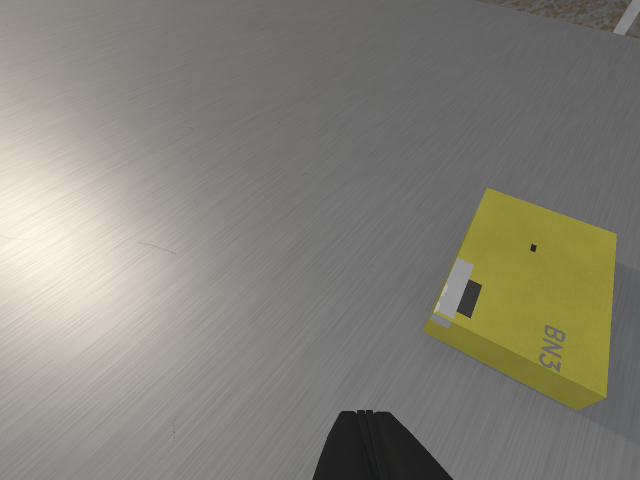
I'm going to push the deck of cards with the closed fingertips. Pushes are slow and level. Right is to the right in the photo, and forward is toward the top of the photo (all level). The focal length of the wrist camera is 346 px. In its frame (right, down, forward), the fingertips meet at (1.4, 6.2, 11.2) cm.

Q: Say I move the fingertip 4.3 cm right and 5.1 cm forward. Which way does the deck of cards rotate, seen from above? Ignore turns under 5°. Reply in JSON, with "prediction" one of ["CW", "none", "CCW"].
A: {"prediction": "CW"}

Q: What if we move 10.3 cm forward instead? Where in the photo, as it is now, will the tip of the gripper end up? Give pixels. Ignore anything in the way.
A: (347, 205)

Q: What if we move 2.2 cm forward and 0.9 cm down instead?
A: (356, 373)
